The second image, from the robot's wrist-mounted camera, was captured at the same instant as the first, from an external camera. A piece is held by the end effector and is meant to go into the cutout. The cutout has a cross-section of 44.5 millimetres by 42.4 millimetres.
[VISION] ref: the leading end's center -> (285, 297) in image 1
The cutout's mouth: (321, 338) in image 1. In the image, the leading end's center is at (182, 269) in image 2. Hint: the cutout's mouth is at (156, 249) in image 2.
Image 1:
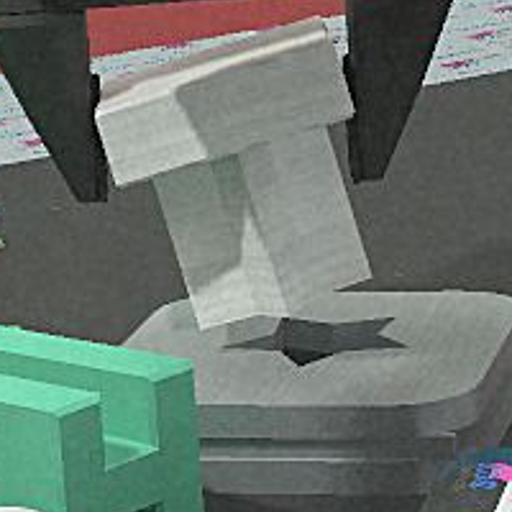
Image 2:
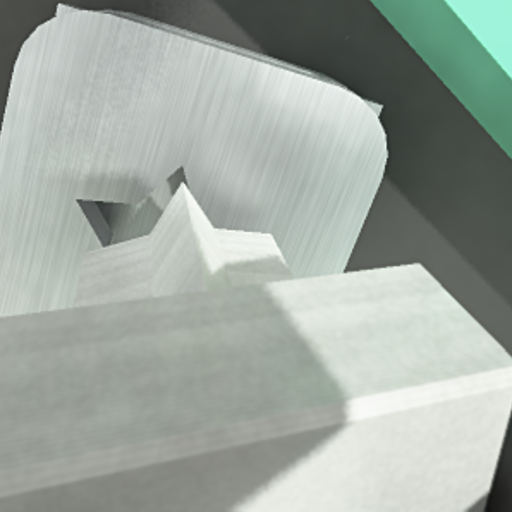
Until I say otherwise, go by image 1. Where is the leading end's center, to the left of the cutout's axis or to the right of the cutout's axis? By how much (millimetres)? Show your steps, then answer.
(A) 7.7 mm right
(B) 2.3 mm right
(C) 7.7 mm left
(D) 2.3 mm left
Leading end at (285, 297), cutout at (321, 338)
Gap along the axis ≈ 10.8 mm
Pushed straight in, it lands at (288, 343)
Its miss has a component of 33.7 px to the left
Scale that way ≈ 4.36 px/mm
Offset = 33.7 / 4.36 = 7.7 mm
So: C
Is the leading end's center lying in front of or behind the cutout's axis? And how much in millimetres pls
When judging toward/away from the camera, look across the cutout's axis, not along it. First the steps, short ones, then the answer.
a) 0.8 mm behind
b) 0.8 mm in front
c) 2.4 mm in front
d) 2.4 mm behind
Image 1: leading end at (285, 297), cutout at (321, 338)
Image 2: leading end at (182, 269), cutout at (156, 249)
Let g be the gap along the axis, d the offset away from image 1's camera, and s the offset to the right in image 1
s ≈ -7.7 mm
In image 1 it looks 9.8 mm out along the axis: 0.97 g + 0.26 d = 9.8
In image 2 it looks 2.3 mm out along the axis: 0.55 g + 0.81 d + 0.22 s = 2.3
Solving: g = 10.7 mm, d = -2.4 mm
So: c
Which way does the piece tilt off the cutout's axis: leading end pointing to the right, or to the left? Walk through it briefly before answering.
Leading end at (285, 297)
50 mm back along its center line: (220, 90)
If it were straight, that would be at (269, 83)
The difference has a component of 49.6 px to the left
At about 4.42 px/mm, that's 49.6 / 4.42 = 11.2 mm
Its rear end leans asin(11.2 / 50) = 13° that way, so its leading end points to the right
So: Right
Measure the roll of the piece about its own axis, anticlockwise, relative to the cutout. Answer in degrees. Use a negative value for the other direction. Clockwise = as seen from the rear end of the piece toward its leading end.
16
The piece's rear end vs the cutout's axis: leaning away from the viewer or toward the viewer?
Away
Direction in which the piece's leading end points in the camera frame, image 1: [0.30, 0.95, 0.10]
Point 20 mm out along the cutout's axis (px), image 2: (137, 304)
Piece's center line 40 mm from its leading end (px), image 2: (210, 459)
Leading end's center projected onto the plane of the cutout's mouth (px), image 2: (188, 242)
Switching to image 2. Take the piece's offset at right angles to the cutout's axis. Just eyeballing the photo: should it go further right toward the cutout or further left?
It should go further left.
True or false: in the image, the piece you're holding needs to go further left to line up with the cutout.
True
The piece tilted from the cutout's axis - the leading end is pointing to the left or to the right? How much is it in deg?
Left, 13°
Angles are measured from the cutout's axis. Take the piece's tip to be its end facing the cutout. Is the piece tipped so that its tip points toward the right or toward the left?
Its tip points toward the left.
